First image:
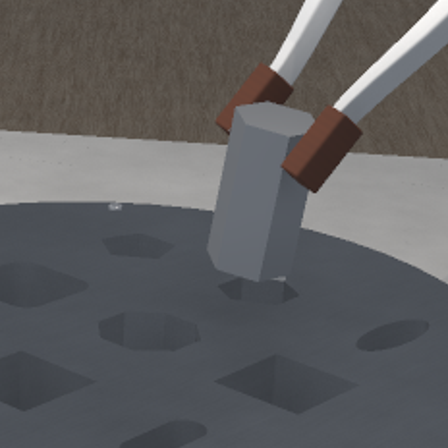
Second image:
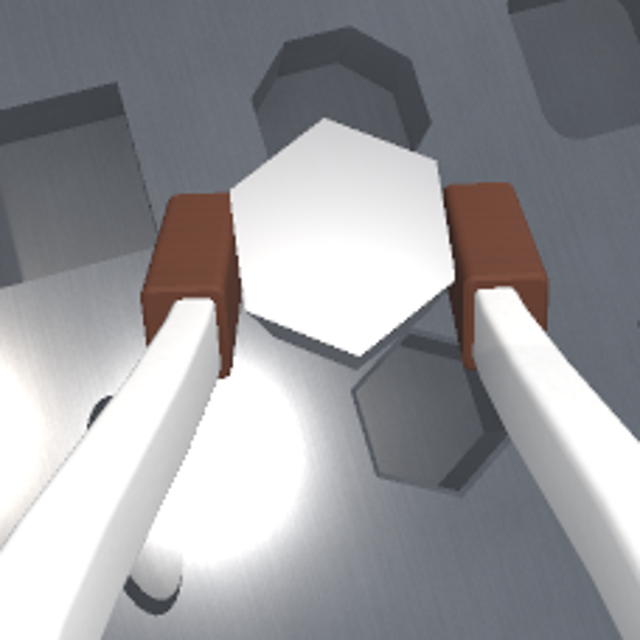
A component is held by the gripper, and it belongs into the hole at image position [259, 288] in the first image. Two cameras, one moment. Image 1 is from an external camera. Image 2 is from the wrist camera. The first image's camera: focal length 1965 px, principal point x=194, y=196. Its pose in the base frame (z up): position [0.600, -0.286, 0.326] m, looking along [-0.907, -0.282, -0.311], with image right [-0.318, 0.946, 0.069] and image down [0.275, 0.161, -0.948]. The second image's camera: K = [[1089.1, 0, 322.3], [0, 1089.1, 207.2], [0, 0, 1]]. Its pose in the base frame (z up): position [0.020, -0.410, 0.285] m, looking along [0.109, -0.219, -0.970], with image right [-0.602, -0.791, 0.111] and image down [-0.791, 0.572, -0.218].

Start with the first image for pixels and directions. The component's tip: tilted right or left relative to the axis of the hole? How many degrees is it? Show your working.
Tip at x=248, y=261
50 mm back along its center line: x=278, y=118
If it were straight, that would be at x=260, y=112
The difference has a component of 18.2 px right
At about 3.2 px/mm, that's 18.2 / 3.2 = 5.7 mm
Its rear end leans asin(5.7 / 50) = 7° that way, so its tip points left
=> 7° left

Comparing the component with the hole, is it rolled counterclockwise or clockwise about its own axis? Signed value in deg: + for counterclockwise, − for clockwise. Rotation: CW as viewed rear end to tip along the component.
-8

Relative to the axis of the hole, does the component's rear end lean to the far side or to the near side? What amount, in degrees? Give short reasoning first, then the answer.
If it were straight, the component would be seen about 70° from end-on
It's seen about 66° from end-on
Its rear end leans 70 - 66 = 4° to the near side, so its tip points to the far side
=> 4° to the near side

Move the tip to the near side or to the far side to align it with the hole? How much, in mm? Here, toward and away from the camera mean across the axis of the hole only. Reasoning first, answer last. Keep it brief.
The first image: tip at x=248, y=261, hole at x=259, y=288
The second image: tip at x=343, y=282, hole at x=435, y=411
Let g be the gap along the axis, d the offset away from the first image's camera, and s the offset to the right in the first image
s ≈ -4.3 mm
In the first image it looks 8.1 mm out along the axis: 0.94 g + 0.35 d = 8.1
In the second image it looks -22.6 mm across the axis (down is positive): 0.73 d + 0.68 s = -22.6
Solving: g = 18.7 mm, d = -27.0 mm
=> 27.0 mm to the far side
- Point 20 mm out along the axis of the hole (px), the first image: x=263, y=232
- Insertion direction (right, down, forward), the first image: [-0.07, 0.95, 0.31]
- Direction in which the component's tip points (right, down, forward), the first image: [-0.18, 0.90, 0.39]
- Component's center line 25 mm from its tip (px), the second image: x=342, y=262
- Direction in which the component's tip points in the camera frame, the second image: [0.02, 0.18, 0.98]
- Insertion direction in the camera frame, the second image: [-0.11, 0.22, 0.97]
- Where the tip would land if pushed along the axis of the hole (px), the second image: x=329, y=298
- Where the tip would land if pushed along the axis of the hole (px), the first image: x=243, y=316

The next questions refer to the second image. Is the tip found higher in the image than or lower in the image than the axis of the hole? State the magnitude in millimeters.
19.7 mm higher

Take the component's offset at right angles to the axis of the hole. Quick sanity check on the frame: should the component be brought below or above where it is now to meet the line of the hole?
Below
